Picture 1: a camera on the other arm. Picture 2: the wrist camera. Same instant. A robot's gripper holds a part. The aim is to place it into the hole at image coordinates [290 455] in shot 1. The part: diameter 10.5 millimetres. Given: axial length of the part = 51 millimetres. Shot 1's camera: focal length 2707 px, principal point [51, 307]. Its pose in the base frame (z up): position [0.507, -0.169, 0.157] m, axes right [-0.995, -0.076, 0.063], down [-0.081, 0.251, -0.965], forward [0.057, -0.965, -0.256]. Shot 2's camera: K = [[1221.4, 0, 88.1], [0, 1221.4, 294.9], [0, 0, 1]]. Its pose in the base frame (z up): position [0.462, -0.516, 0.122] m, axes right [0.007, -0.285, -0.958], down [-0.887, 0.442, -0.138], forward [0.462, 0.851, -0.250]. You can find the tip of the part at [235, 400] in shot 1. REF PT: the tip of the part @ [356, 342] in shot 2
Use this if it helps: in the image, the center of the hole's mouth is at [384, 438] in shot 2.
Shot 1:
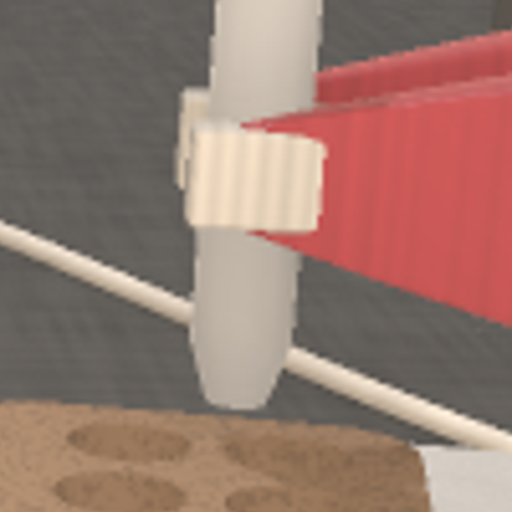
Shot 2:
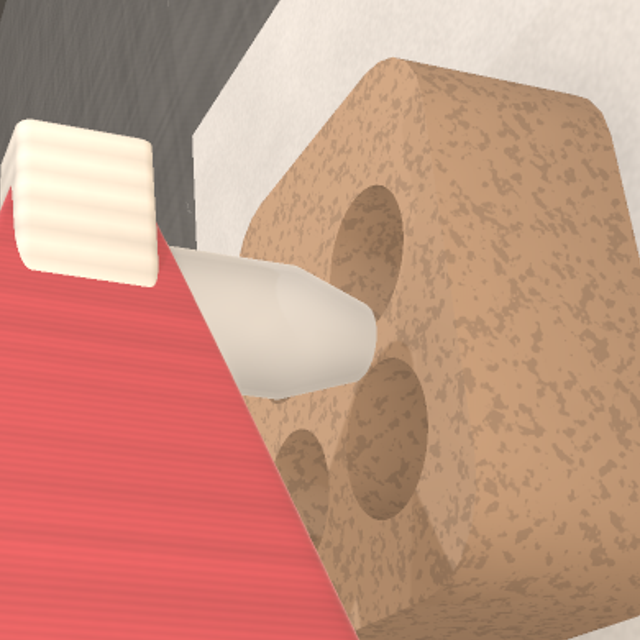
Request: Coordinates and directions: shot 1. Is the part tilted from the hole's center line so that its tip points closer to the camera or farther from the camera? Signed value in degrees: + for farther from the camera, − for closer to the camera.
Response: 0
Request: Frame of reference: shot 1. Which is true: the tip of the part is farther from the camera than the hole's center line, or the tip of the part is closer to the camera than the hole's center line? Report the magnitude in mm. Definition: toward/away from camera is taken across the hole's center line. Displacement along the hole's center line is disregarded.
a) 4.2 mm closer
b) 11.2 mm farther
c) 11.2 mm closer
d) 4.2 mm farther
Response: d
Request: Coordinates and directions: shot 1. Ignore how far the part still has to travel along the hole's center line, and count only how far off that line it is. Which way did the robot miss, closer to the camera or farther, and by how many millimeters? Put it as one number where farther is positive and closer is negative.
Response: +4.2 mm
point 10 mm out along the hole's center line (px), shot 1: [298, 362]
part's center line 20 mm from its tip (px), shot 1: [251, 212]
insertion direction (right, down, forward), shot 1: [-0.06, 0.96, 0.26]
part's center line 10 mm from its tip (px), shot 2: [239, 326]
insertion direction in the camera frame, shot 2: [0.96, 0.14, 0.25]
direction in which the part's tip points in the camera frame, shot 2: [0.96, 0.14, 0.25]
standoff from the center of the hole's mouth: 4.1 mm
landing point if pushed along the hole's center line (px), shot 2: [403, 349]
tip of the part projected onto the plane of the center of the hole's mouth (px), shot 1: [232, 438]
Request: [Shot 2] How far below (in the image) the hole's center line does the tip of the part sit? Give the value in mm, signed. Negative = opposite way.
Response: -7.3
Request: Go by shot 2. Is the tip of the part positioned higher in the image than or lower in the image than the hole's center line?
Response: higher
